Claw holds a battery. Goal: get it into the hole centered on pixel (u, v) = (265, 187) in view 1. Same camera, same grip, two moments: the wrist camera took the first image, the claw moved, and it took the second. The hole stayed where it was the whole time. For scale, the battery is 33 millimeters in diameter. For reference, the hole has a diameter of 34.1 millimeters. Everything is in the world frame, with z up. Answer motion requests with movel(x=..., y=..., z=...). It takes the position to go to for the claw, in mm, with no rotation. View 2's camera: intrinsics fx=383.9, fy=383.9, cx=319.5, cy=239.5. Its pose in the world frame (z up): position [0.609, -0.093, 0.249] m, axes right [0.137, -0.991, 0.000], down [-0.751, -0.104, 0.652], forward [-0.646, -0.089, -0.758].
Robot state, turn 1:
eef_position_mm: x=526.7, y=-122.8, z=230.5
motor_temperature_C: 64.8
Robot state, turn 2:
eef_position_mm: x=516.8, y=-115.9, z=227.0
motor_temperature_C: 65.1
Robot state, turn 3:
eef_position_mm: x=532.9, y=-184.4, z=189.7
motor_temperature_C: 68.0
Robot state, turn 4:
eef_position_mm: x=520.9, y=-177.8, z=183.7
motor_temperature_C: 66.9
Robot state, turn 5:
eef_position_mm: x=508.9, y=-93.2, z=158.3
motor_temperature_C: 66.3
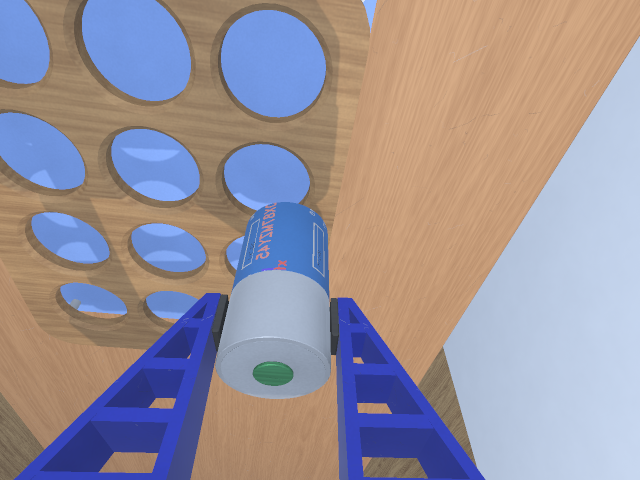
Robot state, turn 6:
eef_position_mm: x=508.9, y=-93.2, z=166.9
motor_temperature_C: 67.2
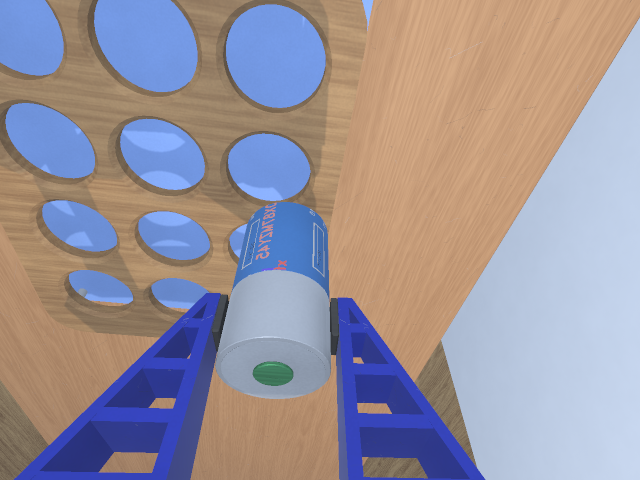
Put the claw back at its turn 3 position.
movel(x=532.9, y=-184.4, z=189.7)
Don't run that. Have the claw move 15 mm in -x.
movel(x=493.9, y=-93.2, z=166.9)
